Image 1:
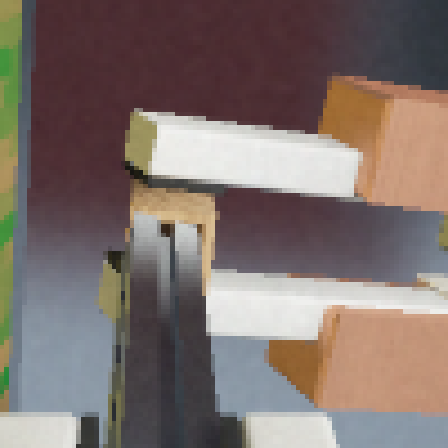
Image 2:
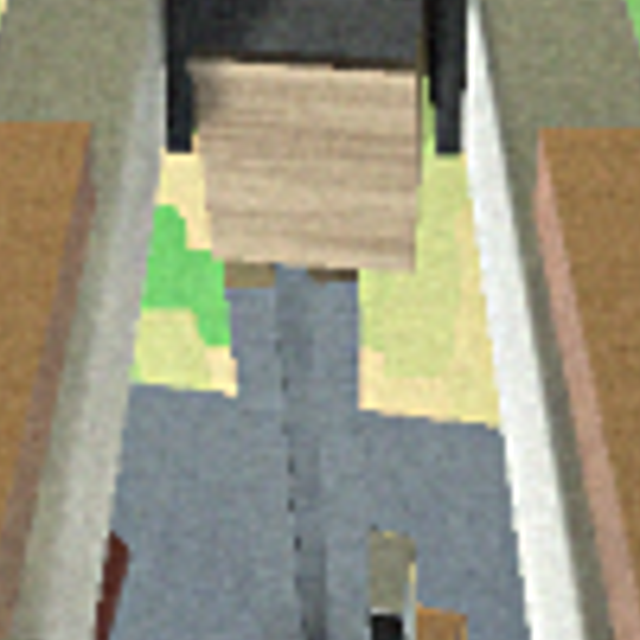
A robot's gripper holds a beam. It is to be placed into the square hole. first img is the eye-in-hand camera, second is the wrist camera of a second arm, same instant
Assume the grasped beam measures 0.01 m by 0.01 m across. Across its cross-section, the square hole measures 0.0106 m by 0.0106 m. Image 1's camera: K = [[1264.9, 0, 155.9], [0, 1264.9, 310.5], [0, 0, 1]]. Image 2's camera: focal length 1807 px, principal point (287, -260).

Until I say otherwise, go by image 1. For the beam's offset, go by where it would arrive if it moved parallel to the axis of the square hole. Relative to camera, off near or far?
Near
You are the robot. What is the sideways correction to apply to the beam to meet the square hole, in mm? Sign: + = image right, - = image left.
+1.8 mm
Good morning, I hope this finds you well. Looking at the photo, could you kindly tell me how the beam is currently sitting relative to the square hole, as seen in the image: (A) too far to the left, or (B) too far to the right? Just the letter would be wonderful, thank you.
A
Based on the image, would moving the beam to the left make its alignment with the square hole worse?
Yes
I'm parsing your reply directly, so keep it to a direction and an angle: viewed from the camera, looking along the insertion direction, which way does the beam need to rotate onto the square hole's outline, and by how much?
counterclockwise 9°
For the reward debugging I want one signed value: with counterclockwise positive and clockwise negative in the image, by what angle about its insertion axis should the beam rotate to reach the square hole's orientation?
9°
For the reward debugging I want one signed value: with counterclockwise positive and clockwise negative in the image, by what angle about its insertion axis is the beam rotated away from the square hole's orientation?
-9°
